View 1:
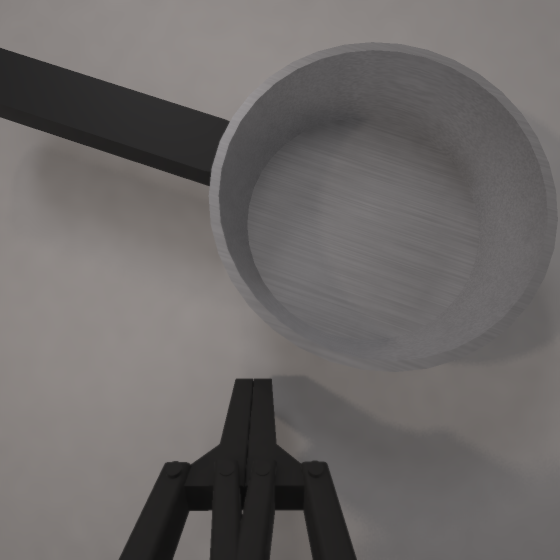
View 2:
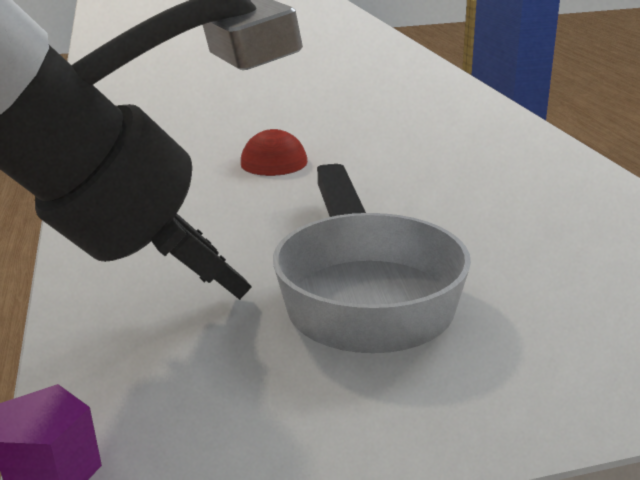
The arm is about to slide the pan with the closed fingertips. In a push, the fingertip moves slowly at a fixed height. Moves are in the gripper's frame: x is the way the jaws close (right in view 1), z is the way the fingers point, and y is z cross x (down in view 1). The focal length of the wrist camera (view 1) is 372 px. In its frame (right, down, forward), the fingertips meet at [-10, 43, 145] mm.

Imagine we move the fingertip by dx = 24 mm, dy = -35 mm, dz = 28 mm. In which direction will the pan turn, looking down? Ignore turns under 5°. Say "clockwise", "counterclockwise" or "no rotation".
no rotation
